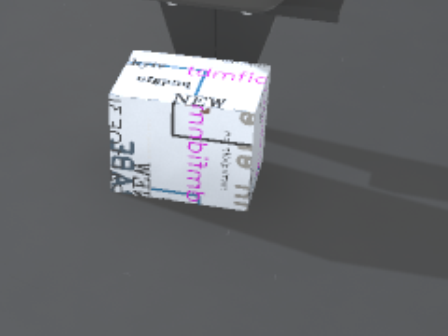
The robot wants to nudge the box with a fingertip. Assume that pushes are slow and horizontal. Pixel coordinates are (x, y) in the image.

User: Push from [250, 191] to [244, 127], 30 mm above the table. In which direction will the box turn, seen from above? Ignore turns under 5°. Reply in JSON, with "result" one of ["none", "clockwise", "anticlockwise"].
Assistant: {"result": "anticlockwise"}
